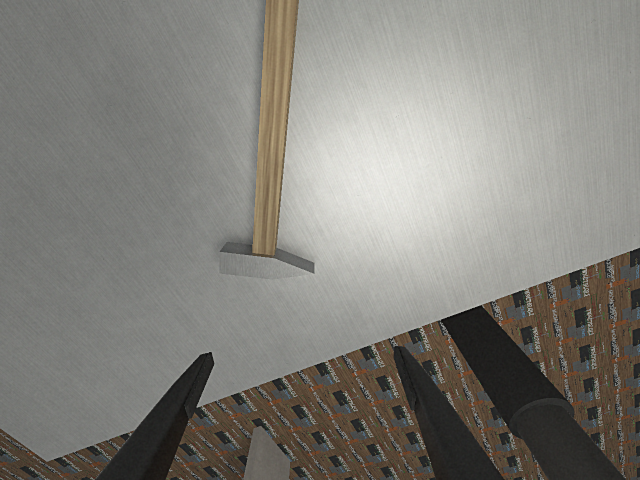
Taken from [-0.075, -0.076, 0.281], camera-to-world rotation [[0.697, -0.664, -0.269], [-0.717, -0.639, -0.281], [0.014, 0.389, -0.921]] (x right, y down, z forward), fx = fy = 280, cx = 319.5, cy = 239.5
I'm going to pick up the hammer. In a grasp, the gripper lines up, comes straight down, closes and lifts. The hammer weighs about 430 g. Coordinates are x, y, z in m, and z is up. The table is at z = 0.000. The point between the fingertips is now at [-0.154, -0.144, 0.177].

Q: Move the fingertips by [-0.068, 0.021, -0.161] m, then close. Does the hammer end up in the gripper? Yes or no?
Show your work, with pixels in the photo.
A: Open fingertips: [210, 265] and [293, 262]
Their height above the table: 0.016 m
Way in: a finger hits the hammer at [293, 265].
Answer: No

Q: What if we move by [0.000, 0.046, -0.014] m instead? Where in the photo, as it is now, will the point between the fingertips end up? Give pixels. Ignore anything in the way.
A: [234, 282]

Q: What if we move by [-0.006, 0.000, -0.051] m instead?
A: [300, 300]

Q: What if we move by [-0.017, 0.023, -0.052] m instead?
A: [263, 289]

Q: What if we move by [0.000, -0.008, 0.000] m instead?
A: [315, 363]

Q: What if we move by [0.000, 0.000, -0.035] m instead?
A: [305, 309]

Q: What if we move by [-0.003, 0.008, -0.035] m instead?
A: [292, 305]

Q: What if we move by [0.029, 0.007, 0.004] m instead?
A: [337, 316]

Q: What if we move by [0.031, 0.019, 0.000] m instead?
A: [320, 292]
